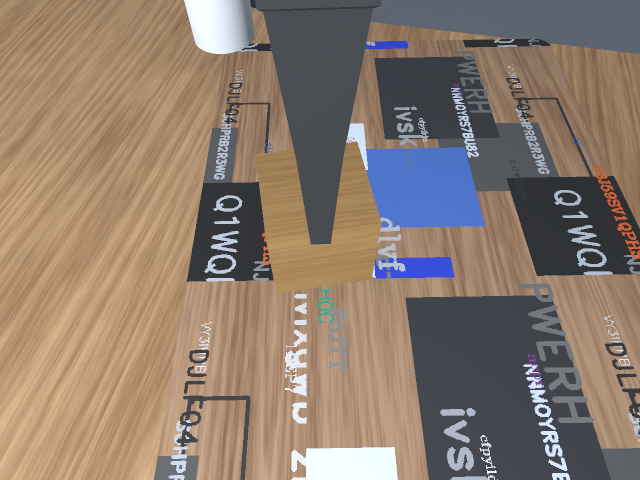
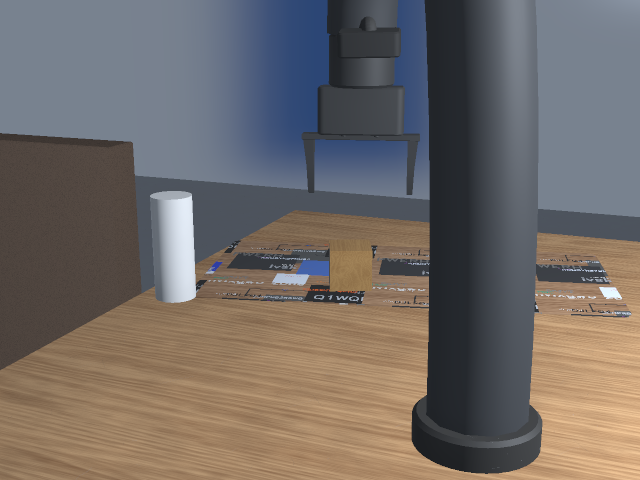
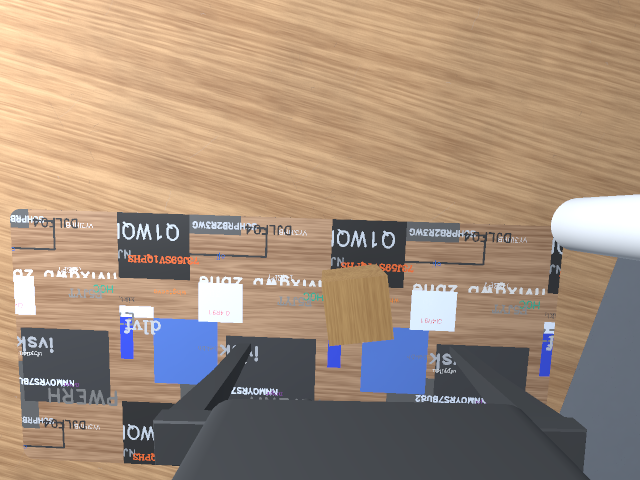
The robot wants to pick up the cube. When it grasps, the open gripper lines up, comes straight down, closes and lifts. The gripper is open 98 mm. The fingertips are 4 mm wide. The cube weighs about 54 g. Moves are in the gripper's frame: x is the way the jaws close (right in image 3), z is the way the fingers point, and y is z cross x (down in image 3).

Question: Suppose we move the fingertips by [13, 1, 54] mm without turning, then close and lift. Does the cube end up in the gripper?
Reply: No

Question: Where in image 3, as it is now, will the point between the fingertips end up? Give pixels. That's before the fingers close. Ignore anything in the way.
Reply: [362, 314]

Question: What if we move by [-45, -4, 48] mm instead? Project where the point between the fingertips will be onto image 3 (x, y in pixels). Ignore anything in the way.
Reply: [274, 308]

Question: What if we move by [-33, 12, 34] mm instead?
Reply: [291, 342]
